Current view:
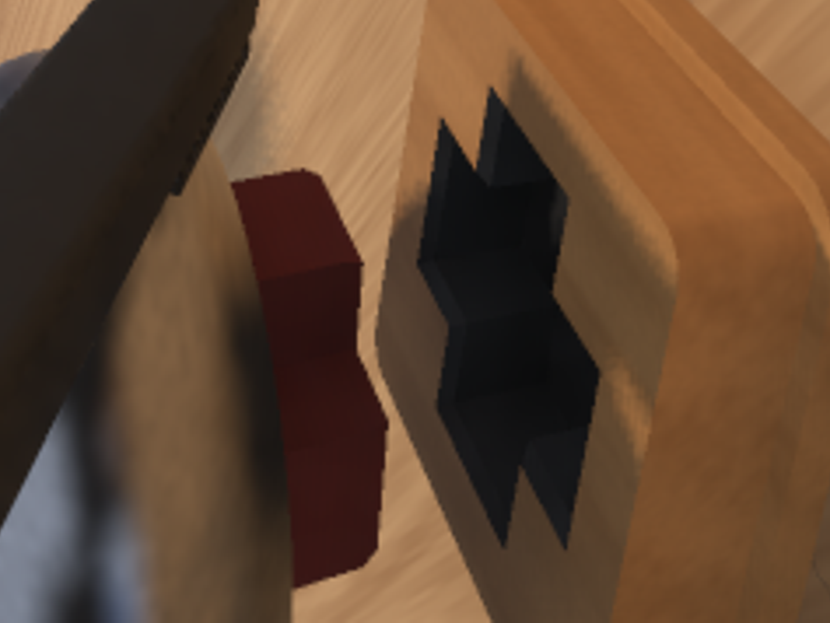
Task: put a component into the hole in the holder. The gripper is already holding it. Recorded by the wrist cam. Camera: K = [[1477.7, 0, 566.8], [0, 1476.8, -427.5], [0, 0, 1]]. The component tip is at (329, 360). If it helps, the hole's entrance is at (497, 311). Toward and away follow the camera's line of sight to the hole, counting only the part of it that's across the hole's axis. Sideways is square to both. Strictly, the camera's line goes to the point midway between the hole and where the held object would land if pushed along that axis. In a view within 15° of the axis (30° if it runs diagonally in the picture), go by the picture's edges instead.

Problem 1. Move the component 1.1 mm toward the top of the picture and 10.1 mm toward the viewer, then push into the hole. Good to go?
No. Swing the component's rear end 2.5 degrees toward the top of the picture and 2.2 degrees toward the viewer, pivoting on its leading end. Then make that move, and push it straight in.
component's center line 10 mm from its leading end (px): (196, 394)
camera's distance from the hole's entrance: 12.1 cm
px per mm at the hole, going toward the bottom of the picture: 15.2
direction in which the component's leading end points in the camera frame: [0.90, 0.00, 0.45]
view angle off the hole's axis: 66.8 degrees
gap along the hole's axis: 9.7 mm
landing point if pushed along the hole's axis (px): (448, 336)
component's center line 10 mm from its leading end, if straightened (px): (196, 387)
